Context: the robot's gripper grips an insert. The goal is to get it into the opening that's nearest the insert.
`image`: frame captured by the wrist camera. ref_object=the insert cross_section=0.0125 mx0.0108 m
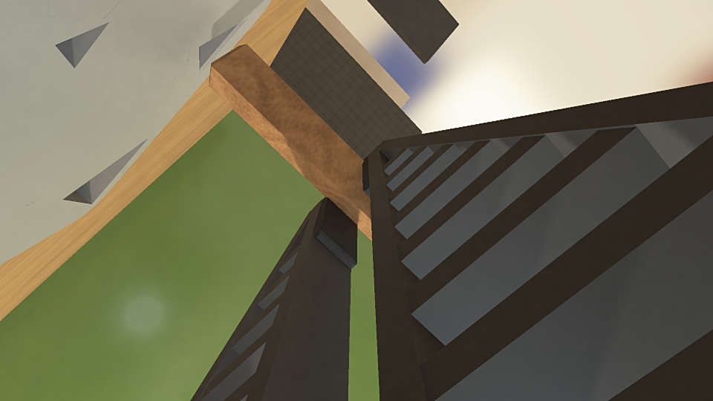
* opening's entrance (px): [216, 47]
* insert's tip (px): [219, 62]
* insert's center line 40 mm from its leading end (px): [356, 195]
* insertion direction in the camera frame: [-0.70, -0.68, -0.22]

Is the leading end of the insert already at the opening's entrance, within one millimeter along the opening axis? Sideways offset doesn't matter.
no
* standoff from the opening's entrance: 4.4 mm
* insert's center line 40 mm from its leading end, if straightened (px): [356, 195]
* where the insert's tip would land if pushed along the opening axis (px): [203, 46]

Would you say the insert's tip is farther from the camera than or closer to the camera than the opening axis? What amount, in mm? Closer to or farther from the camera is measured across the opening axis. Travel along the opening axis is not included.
closer, 7.7 mm

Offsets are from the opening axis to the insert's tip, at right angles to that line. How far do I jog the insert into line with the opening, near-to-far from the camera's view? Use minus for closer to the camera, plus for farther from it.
+7.7 mm

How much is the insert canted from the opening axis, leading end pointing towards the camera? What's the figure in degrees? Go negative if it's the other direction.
0

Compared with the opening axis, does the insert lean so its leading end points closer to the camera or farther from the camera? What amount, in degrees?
0 degrees
